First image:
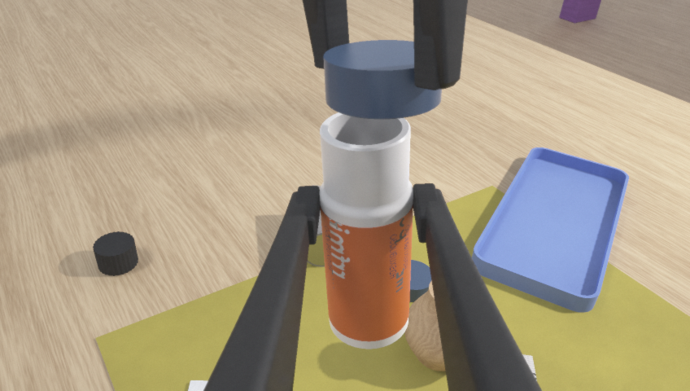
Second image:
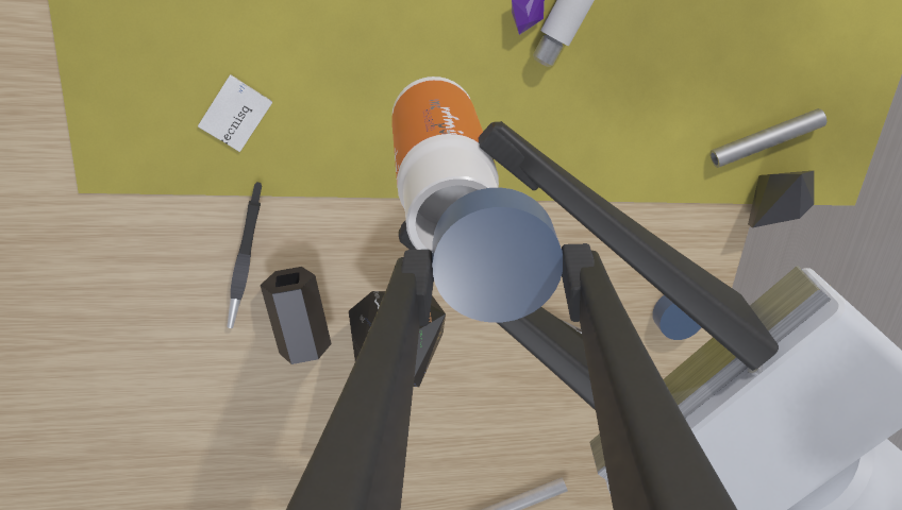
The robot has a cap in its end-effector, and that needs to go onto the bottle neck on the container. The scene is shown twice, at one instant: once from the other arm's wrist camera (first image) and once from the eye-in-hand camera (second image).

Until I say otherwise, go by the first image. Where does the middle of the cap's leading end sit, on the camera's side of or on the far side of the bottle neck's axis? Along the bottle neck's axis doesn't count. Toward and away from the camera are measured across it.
Camera's side
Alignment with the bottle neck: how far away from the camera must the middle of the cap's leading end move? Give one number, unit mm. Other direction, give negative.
6.5
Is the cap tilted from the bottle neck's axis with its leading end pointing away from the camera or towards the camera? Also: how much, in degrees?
6° towards
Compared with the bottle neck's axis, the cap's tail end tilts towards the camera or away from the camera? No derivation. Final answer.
Away
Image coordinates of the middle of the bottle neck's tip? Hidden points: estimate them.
(364, 126)
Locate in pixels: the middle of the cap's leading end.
(383, 99)
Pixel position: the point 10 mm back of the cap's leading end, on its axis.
(383, 62)
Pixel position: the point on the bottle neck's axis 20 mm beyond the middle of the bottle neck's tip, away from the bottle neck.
(363, 61)
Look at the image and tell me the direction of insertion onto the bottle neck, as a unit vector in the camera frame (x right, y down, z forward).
[0.04, 0.82, 0.56]
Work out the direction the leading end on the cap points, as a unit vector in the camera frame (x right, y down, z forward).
[0.03, 0.88, 0.48]
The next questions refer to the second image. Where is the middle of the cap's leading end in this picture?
(494, 244)
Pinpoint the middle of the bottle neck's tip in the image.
(456, 222)
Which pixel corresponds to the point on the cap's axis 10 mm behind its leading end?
(497, 262)
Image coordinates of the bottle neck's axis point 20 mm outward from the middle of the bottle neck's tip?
(465, 262)
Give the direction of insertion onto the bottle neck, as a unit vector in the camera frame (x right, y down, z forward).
[-0.10, -0.51, 0.85]
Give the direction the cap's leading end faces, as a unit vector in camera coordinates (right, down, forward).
[-0.02, -0.46, 0.89]
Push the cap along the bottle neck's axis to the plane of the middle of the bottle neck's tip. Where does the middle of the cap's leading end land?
(487, 222)
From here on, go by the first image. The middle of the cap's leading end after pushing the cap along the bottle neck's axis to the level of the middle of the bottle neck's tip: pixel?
(383, 137)
